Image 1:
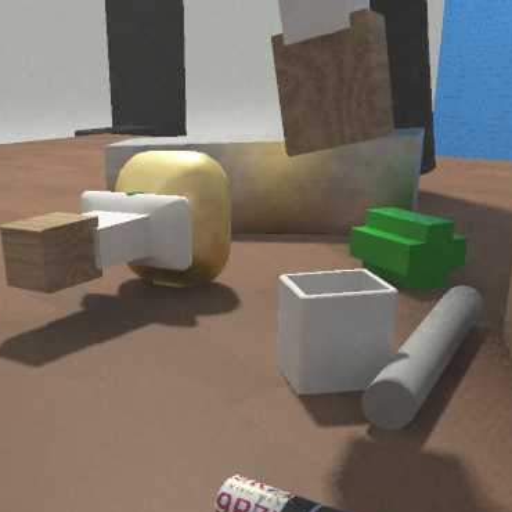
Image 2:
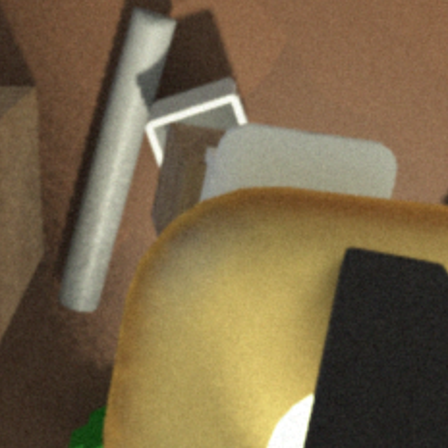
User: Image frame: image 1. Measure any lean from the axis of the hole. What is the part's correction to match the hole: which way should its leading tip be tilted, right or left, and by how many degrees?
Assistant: Left, 10 degrees
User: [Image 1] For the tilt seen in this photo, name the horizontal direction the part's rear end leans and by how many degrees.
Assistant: Left, 10°
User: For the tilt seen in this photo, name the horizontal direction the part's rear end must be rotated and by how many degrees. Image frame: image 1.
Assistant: Right, 10°
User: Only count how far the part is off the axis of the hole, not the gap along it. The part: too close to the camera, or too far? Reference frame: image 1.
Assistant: Too close
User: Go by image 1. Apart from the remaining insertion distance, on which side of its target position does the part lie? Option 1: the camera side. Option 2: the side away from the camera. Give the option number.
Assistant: 1
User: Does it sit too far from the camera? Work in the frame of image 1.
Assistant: No.
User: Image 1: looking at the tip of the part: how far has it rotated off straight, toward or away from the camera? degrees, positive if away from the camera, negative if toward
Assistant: -5°
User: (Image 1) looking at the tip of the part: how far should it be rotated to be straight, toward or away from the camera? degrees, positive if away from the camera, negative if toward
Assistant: +5°
